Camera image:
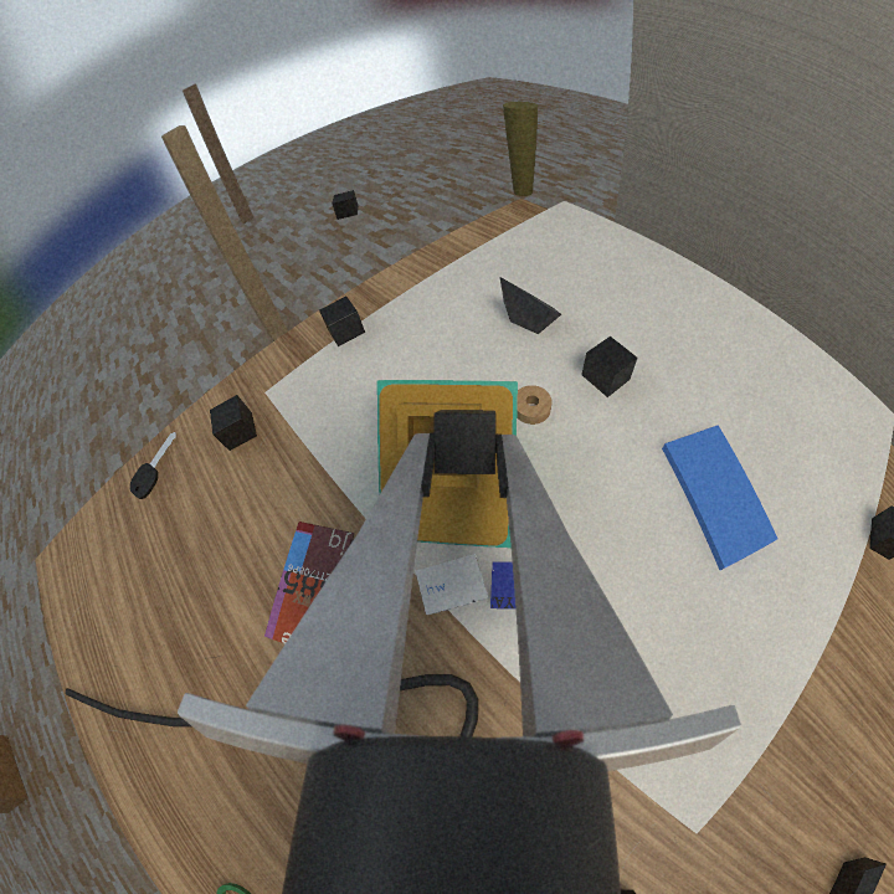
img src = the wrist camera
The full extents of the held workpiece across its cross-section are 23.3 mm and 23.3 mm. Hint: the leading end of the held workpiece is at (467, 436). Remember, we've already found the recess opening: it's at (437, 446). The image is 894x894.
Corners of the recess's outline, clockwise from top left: (407, 415), (467, 417), (466, 476), (408, 473)
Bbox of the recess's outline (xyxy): [407, 415, 467, 476]
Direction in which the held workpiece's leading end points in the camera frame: [0.09, -0.14, 0.99]
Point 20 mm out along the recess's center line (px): (427, 454)
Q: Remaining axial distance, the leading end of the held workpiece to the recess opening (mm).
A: Hard to tell when looking along the axis: about 0 to 20 mm. A side view would help.
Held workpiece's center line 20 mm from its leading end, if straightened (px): (461, 444)
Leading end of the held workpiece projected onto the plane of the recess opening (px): (468, 435)
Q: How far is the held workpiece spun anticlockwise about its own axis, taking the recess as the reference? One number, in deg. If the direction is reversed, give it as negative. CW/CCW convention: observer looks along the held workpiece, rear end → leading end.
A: 1
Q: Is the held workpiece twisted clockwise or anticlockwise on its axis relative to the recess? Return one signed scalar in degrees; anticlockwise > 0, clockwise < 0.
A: 1
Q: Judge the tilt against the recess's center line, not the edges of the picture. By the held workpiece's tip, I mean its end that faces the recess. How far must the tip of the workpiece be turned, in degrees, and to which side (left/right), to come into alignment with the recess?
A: 4 degrees, right
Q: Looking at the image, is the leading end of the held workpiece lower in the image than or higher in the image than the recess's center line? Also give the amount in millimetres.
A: Higher, 5 mm
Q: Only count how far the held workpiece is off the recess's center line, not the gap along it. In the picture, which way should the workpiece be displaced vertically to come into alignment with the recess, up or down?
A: Down
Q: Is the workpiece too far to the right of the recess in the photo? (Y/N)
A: Y
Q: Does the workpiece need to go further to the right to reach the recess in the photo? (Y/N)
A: N
